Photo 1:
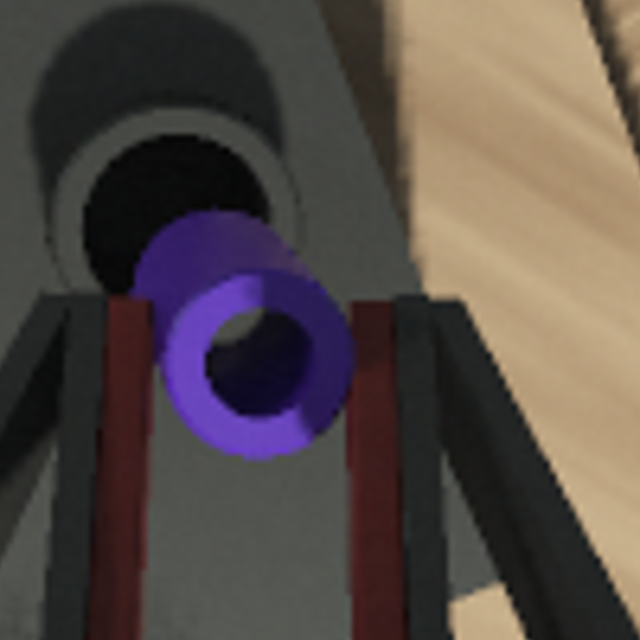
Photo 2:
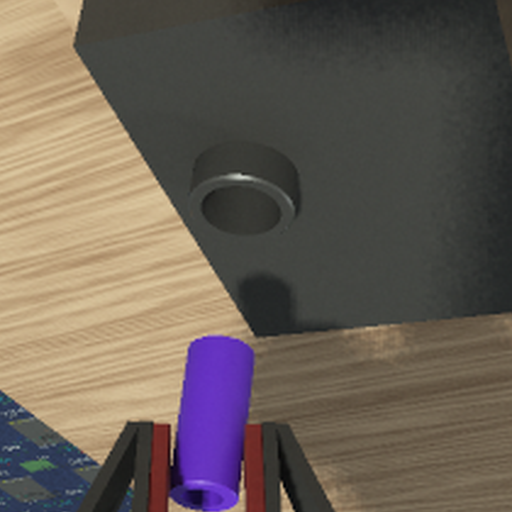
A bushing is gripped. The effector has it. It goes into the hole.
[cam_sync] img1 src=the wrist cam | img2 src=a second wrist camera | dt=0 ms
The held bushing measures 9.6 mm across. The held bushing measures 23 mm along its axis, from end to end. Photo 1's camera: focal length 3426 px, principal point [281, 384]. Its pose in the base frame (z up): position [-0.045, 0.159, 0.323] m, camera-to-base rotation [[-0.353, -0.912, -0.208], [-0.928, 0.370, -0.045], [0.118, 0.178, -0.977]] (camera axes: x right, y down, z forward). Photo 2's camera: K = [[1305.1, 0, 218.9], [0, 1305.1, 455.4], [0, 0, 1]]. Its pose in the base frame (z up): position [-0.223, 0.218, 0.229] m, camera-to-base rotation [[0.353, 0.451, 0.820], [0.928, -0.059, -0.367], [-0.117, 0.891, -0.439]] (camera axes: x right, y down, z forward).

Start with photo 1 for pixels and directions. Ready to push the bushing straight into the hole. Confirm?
Yes. It's lined up and straight, so guide it straight in.
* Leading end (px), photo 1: [217, 294]
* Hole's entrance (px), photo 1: [177, 229]
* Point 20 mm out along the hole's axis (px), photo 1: [208, 275]
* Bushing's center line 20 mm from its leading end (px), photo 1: [255, 355]
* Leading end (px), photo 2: [221, 353]
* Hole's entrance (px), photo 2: [241, 211]
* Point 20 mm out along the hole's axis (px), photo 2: [225, 324]
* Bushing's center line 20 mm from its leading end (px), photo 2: [205, 480]
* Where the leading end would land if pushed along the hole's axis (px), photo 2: [240, 210]
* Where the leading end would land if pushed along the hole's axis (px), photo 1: [178, 234]
